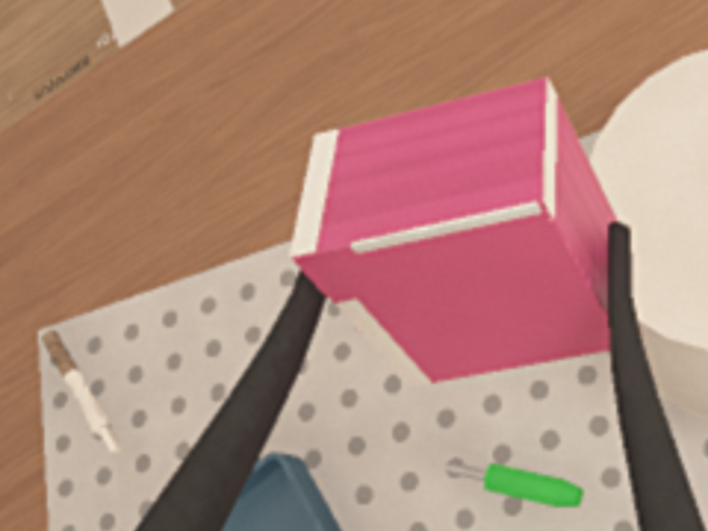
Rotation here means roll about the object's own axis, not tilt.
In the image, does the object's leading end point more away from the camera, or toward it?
away

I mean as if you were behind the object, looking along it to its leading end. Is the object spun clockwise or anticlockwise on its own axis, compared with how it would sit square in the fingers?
anticlockwise

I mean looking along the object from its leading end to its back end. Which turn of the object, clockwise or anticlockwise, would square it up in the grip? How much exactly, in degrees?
anticlockwise, 18°

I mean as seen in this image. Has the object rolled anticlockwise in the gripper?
yes
